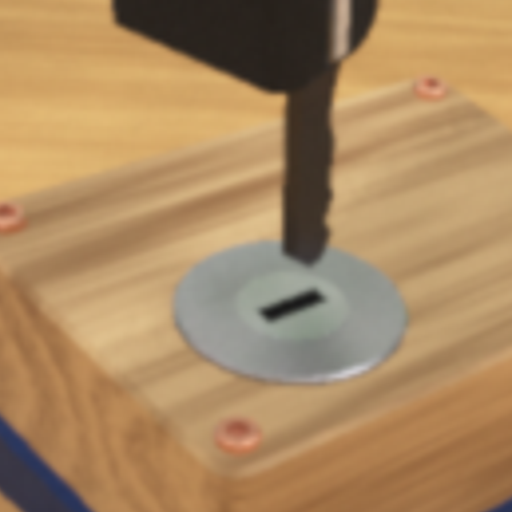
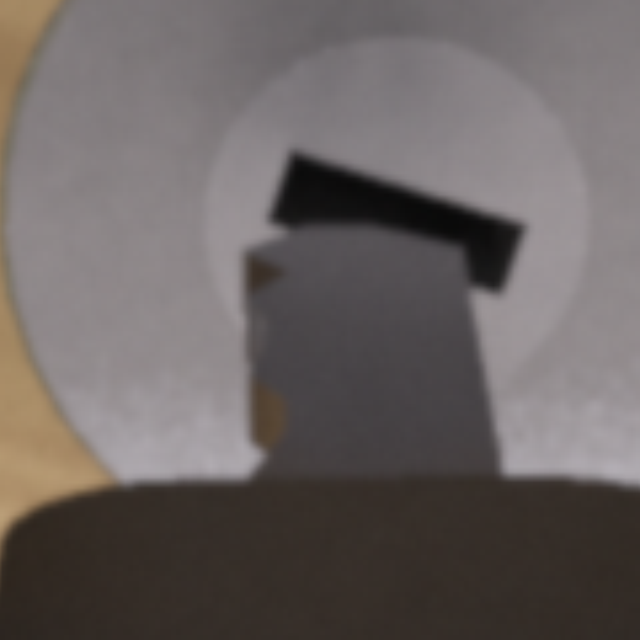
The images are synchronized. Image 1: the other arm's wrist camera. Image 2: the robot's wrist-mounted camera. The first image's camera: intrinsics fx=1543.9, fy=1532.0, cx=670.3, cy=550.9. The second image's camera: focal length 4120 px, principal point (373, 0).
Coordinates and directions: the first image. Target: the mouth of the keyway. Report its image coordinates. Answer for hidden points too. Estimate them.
(292, 305)
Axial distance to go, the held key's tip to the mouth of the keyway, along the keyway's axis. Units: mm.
6.8 mm
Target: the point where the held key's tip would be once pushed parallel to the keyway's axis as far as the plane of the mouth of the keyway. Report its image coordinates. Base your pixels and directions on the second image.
(339, 205)
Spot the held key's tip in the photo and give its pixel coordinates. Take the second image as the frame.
(338, 257)
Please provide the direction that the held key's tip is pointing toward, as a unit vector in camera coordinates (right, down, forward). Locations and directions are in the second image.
[-0.03, -0.22, 0.98]
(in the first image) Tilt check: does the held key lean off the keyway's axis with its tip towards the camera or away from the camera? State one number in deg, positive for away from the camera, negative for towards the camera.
+2
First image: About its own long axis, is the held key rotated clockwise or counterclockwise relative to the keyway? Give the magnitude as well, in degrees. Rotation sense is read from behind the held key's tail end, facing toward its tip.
counterclockwise, 18°
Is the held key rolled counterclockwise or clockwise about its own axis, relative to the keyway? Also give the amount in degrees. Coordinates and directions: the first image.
counterclockwise, 18°
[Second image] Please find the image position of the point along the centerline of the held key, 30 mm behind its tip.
(360, 536)
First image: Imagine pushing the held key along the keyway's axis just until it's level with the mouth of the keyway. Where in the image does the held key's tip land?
(306, 300)
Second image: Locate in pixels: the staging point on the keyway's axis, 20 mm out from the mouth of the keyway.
(400, 394)
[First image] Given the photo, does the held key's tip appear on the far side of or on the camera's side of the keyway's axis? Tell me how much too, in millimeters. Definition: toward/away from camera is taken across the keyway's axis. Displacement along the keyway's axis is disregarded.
far side, 1.4 mm
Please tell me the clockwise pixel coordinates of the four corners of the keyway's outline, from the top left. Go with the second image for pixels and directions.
(290, 148), (528, 223), (502, 297), (265, 222)
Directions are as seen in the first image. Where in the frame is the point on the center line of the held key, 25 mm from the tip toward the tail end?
(314, 97)
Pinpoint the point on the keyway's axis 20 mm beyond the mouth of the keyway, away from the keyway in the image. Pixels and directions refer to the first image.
(296, 180)
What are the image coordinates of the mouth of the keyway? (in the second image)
(396, 223)
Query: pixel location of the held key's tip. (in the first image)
(308, 259)
